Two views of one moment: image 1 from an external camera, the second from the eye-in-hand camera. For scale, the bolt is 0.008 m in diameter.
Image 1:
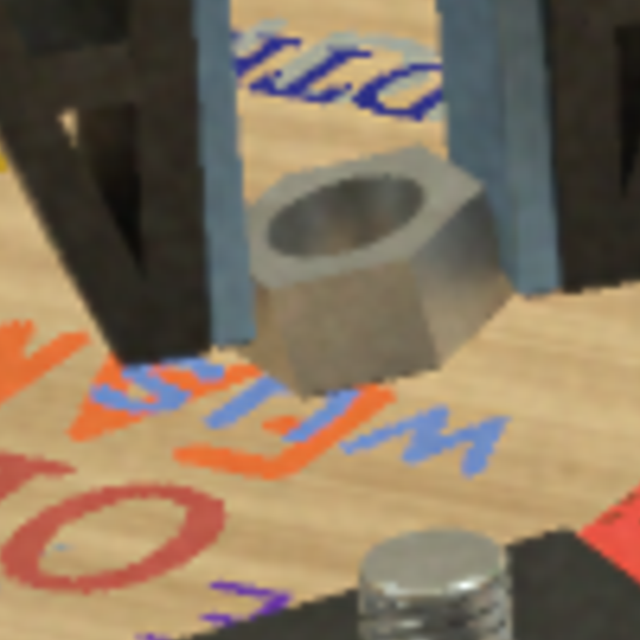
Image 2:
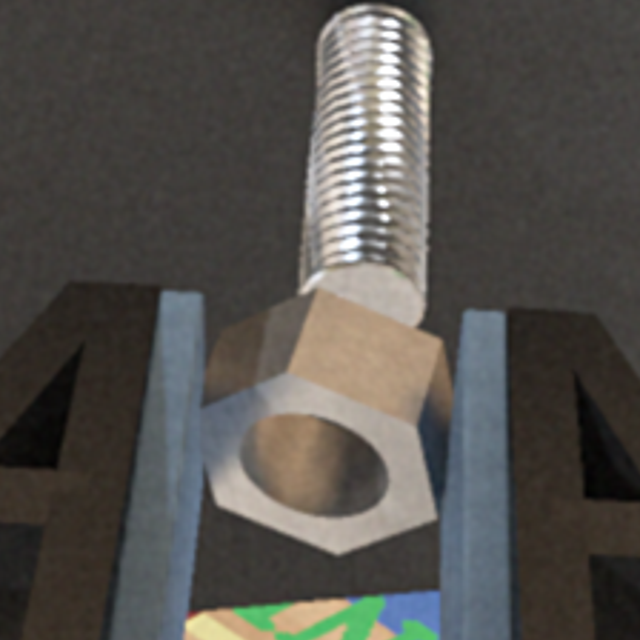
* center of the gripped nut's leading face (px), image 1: (378, 329)
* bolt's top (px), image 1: (432, 558)
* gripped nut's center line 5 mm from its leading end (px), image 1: (354, 245)
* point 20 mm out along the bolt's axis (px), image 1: (409, 204)
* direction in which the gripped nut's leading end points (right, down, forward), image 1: [0.20, 0.91, 0.36]
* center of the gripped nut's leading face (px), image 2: (343, 377)
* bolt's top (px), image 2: (361, 308)
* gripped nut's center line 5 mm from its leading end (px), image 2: (321, 442)
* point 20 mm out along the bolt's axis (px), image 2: (347, 566)
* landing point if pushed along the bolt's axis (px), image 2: (351, 244)
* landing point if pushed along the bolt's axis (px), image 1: (391, 519)

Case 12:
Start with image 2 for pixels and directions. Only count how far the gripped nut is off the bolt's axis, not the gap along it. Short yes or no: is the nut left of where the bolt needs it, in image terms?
Yes

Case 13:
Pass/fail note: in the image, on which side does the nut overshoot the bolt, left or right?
Left

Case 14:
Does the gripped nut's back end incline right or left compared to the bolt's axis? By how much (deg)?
left, 11.5°

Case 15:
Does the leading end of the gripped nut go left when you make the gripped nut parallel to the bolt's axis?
yes

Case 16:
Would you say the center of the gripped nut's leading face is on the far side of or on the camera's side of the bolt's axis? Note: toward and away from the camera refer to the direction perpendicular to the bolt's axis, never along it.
camera's side

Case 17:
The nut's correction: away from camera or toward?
Away from the camera.

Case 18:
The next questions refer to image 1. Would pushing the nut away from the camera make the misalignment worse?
Yes
